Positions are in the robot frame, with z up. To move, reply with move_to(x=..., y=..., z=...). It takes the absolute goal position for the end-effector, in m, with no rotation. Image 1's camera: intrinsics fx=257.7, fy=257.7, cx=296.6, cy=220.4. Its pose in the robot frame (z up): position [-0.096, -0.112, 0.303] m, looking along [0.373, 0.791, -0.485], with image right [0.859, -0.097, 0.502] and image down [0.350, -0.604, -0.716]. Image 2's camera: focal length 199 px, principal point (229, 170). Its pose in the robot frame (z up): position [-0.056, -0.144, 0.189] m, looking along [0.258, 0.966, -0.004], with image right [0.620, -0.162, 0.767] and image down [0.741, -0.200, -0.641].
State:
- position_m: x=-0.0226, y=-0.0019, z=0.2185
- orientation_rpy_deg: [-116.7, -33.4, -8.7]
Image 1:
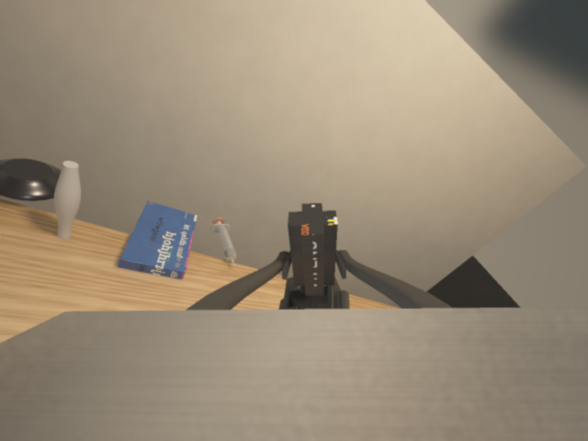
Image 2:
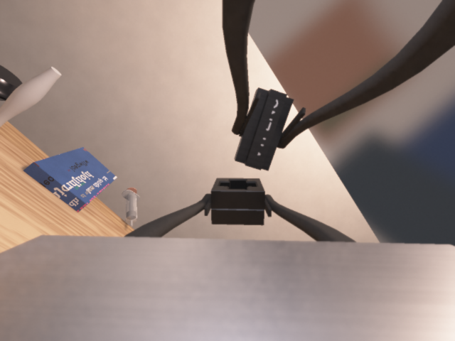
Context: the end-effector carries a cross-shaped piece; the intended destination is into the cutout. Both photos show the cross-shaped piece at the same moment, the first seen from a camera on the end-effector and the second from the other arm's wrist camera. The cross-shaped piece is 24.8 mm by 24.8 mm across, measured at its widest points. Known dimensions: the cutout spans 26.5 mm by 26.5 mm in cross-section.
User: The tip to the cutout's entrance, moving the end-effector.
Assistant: move_to(x=-0.0180, y=-0.0027, z=0.2025)
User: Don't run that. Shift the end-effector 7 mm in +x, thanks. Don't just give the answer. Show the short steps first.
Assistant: Now at x=-0.0226, y=-0.0019, z=0.2185
Move by x=0.0070, y=0.0000, z=0.0000
x: -0.0226 + 0.0070 = -0.0156
y: -0.0019 + 0.0000 = -0.0019
z: 0.2185 + 0.0000 = 0.2185
Final answer: move_to(x=-0.0156, y=-0.0019, z=0.2185)
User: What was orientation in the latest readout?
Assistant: [-116.7, -33.4, -8.7]
